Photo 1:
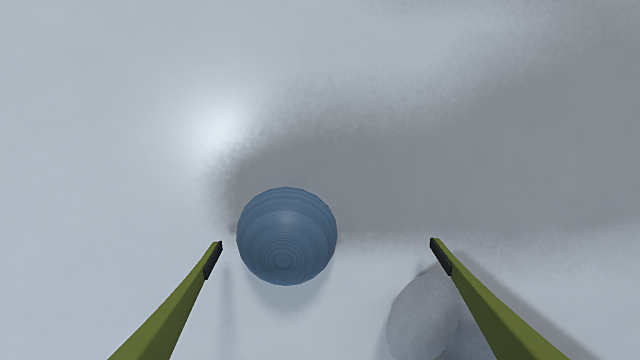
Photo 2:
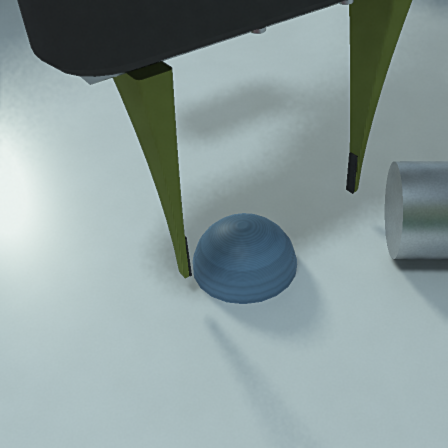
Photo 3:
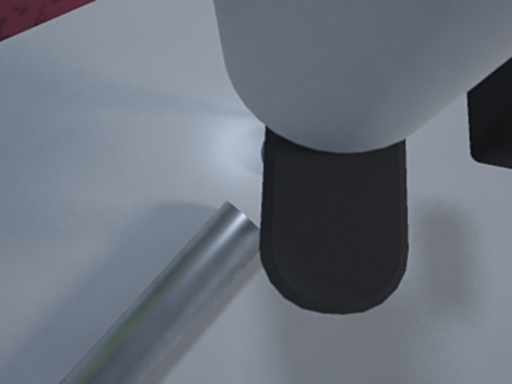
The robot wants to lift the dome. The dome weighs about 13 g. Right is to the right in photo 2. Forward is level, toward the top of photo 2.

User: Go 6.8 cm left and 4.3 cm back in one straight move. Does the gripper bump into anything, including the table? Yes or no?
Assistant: Yes
